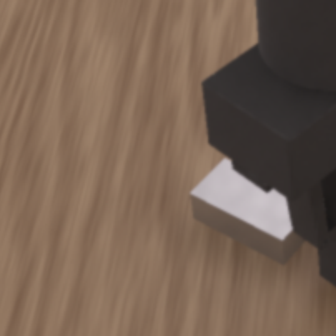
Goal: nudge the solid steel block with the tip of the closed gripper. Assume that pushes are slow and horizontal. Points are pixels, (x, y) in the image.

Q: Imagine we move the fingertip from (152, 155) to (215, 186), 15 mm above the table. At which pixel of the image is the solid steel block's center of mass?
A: (253, 210)

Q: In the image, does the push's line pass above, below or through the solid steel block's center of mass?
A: Through it

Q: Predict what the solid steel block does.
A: It slides along with almost no turn.
